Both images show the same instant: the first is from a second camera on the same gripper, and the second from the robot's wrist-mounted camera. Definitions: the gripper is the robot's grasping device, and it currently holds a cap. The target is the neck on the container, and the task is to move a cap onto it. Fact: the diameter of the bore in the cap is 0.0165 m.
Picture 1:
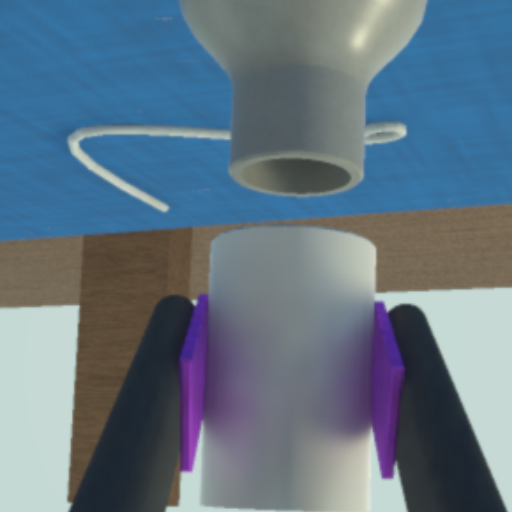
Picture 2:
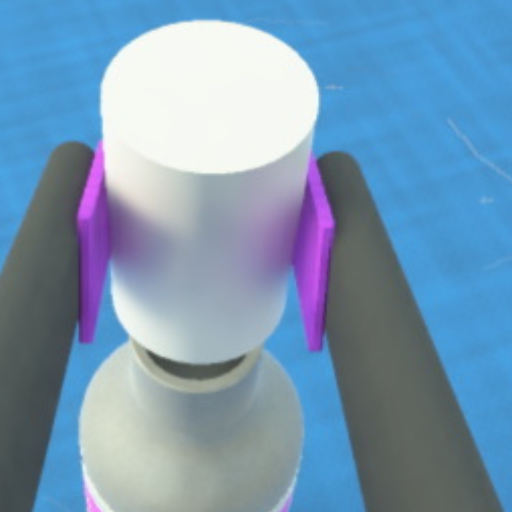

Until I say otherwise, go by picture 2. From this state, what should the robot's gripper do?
It's lined up and straight, so guide it straight on.
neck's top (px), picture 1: (296, 177)
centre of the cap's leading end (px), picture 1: (293, 246)
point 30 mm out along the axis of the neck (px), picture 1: (287, 433)
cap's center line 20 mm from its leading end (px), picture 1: (287, 418)
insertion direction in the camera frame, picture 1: [0.03, -0.99, 0.11]
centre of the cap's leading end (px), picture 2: (199, 290)
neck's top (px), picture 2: (197, 332)
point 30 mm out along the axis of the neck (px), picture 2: (206, 156)
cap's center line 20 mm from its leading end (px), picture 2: (206, 168)
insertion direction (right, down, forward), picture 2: [-0.03, 0.63, 0.78]
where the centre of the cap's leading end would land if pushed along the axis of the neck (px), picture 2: (197, 332)
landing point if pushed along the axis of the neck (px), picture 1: (295, 177)

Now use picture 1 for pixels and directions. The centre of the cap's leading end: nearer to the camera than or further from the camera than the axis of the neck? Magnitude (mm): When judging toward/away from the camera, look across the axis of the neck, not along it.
0.0 mm
